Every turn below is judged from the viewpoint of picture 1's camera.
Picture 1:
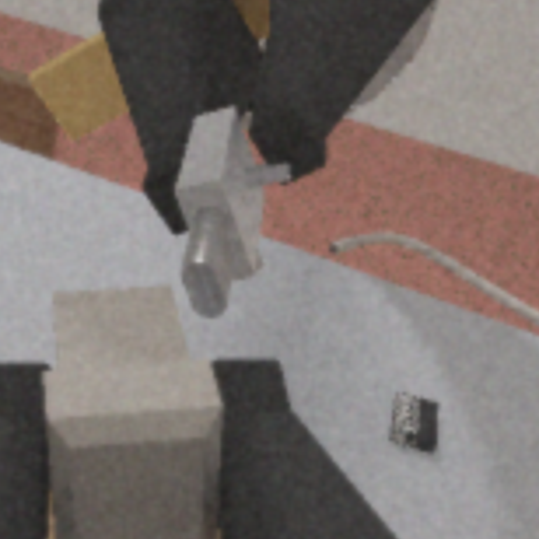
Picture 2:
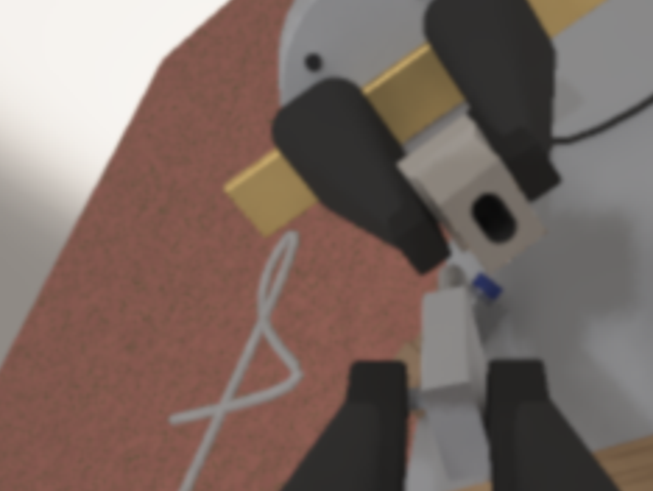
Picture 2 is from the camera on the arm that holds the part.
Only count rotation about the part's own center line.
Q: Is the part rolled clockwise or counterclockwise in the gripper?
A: clockwise
